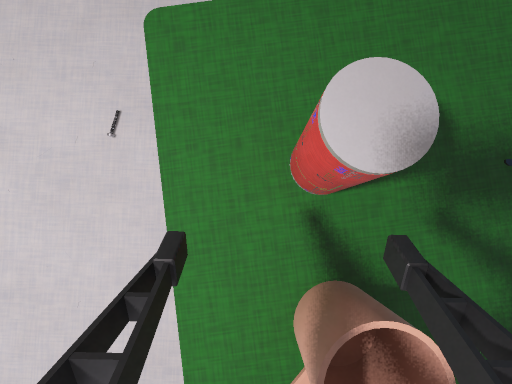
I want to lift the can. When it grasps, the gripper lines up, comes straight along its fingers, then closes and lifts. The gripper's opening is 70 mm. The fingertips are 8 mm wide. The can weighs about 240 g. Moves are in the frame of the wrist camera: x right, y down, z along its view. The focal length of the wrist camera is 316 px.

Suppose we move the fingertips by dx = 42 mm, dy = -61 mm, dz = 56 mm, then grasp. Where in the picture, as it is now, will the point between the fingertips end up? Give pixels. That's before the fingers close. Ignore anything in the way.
(354, 112)

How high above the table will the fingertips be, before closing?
107 mm

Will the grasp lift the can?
Yes.

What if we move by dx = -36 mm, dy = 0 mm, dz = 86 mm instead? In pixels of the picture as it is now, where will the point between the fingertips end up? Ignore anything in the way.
(215, 222)

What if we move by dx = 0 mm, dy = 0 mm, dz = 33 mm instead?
(278, 233)

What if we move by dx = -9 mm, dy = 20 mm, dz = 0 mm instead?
(259, 302)
